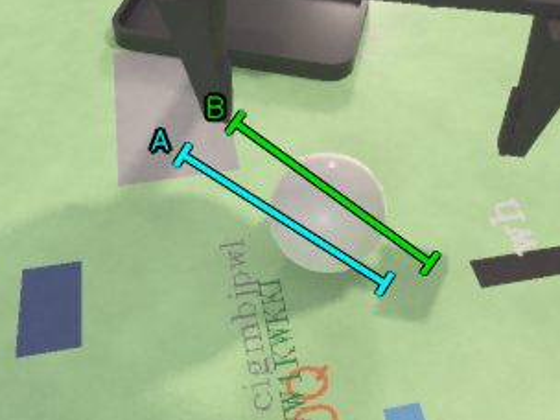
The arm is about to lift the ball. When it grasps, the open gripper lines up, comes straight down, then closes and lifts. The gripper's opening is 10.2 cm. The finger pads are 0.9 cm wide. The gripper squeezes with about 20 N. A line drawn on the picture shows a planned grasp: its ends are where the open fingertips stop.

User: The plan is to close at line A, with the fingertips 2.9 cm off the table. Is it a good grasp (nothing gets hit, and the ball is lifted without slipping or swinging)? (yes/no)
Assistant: no
